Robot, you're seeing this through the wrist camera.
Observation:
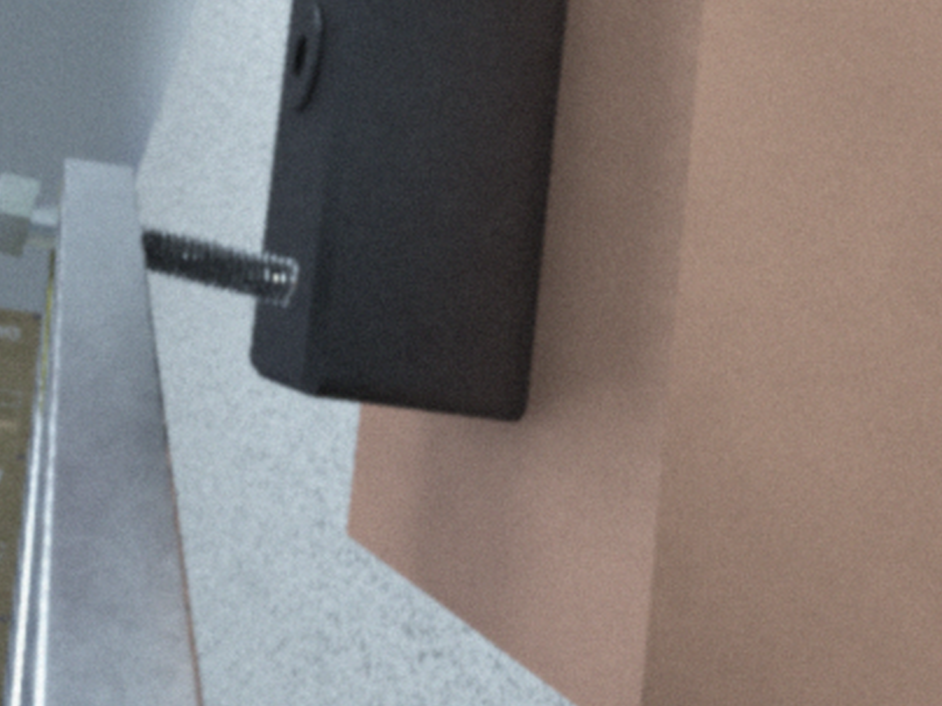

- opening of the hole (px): [299, 56]
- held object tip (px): [290, 283]
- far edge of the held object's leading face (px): [286, 280]
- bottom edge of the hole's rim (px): [296, 78]
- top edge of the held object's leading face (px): [296, 260]
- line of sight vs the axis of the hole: 76°
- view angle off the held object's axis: 78°
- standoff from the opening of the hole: 4 mm
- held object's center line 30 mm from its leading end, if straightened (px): [45, 250]
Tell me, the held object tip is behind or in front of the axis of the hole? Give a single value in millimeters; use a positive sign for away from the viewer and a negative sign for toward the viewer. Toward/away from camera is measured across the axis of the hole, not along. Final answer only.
-28
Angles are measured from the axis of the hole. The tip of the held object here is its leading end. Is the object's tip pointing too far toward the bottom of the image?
Yes
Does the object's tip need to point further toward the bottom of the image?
No
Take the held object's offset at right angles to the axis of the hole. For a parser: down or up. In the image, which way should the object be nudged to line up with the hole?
up
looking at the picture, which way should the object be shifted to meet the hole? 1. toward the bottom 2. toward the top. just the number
2
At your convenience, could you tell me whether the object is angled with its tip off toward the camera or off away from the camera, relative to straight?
Toward
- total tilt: 7°
